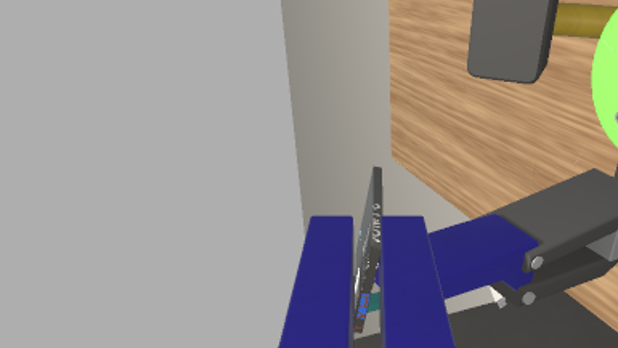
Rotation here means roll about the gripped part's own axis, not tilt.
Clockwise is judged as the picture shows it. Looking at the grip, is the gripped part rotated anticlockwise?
No
